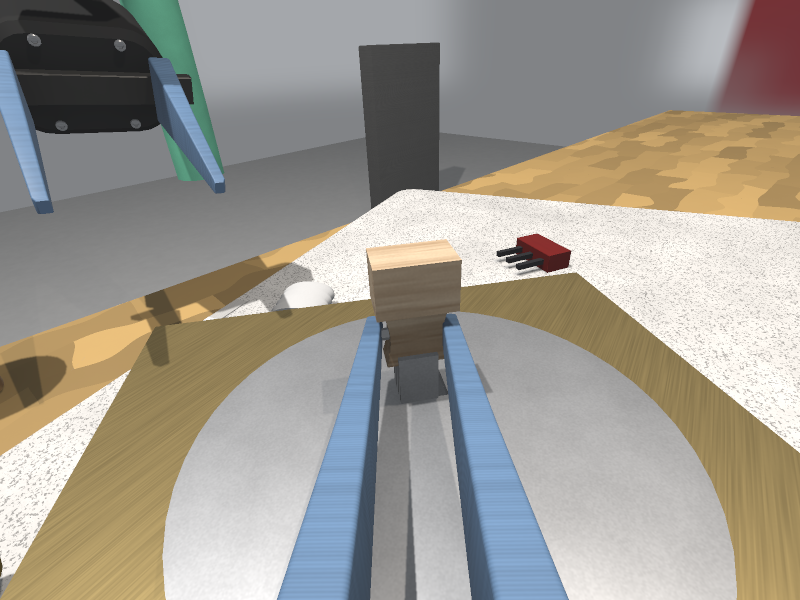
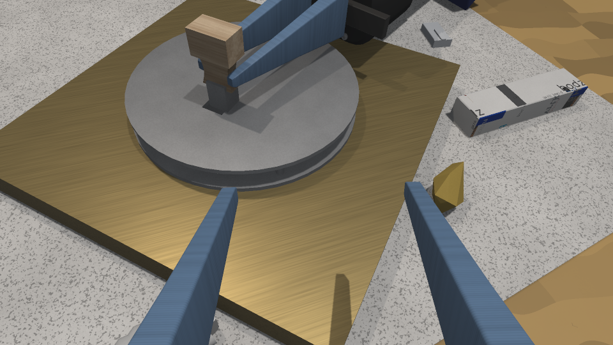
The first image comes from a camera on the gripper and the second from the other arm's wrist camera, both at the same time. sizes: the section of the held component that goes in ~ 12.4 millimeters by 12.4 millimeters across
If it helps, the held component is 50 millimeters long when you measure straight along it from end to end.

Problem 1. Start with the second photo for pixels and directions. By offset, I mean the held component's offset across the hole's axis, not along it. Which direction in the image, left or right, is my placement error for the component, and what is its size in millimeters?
Right, 3.8 mm

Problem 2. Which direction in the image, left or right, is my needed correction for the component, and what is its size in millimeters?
Left, 3.8 mm

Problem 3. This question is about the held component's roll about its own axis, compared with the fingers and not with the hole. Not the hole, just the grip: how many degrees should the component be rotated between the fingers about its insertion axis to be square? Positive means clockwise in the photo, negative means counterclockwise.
11°
